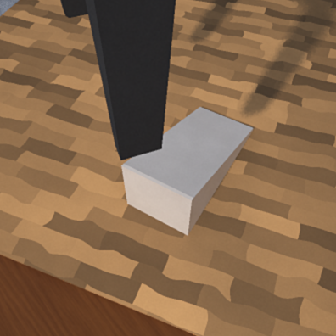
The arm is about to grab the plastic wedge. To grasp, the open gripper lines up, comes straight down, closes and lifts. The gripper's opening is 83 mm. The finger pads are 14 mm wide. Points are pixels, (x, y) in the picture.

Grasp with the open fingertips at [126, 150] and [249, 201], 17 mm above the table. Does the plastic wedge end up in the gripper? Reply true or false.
true
